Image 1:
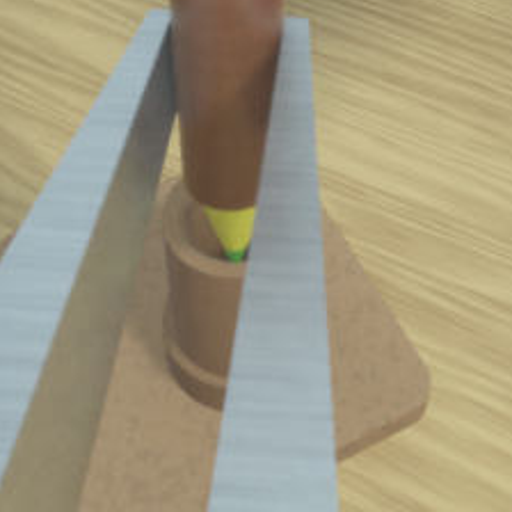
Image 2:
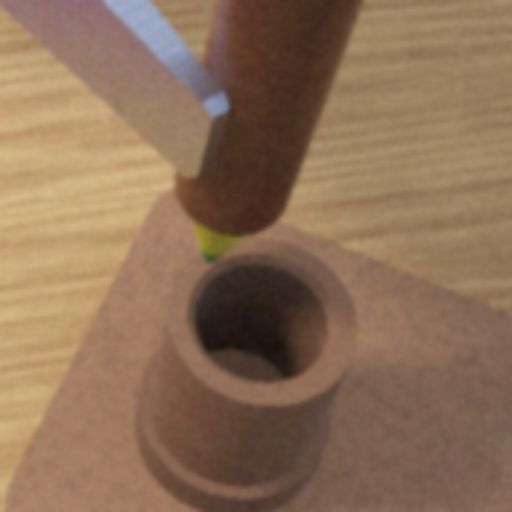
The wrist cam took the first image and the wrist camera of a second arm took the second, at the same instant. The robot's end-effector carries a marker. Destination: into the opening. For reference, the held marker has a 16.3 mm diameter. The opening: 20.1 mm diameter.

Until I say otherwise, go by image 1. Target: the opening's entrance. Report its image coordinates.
(238, 212)
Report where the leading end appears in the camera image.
(235, 260)
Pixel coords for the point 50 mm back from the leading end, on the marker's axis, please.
(229, 37)
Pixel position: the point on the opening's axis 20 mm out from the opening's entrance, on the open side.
(236, 138)
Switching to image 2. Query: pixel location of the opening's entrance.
(262, 318)
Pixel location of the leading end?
(209, 258)
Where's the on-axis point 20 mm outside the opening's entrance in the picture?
(282, 253)
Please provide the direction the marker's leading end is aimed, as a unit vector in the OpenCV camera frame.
[0.02, 0.54, 0.84]
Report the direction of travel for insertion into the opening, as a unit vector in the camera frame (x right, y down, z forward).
[0.04, 0.56, 0.83]
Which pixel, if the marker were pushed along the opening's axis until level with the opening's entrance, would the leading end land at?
(208, 264)
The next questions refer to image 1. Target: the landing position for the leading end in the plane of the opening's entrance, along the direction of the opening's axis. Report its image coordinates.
(235, 266)
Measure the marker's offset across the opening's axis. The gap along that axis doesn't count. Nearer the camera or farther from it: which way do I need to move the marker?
Farther from it.
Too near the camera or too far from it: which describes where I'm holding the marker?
Too near the camera.
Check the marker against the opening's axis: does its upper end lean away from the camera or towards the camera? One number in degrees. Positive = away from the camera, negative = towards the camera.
2.0
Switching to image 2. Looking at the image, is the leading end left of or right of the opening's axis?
left
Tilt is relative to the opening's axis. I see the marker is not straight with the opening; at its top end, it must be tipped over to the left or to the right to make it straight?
It must be tipped to the left.
